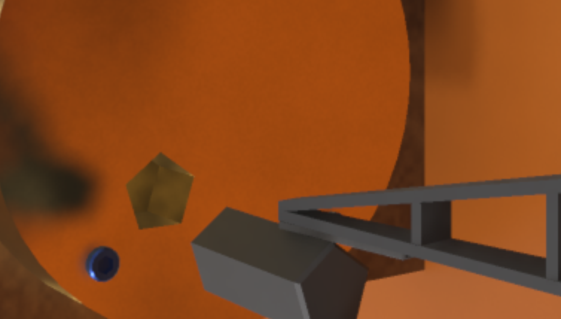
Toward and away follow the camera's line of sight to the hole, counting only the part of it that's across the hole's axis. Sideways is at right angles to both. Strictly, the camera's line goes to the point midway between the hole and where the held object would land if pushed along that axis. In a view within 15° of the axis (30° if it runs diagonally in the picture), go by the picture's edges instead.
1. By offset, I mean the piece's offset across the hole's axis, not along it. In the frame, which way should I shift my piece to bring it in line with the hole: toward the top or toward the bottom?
top
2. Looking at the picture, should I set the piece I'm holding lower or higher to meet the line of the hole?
higher
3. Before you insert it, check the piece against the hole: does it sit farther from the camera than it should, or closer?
Closer
